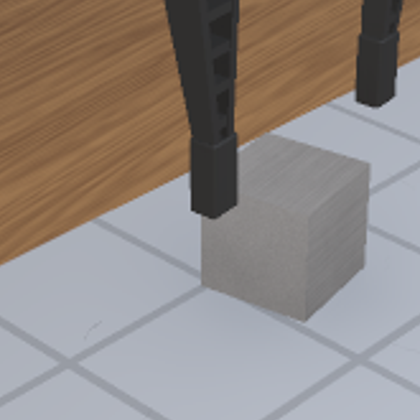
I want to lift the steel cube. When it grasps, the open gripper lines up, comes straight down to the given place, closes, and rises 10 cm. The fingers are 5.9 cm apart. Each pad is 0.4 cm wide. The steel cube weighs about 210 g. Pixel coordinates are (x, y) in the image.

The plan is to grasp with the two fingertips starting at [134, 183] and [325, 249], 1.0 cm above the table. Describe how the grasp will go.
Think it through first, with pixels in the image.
Way in: a finger hits the steel cube at [325, 186].
Answer: A finger hits the steel cube on the way in.
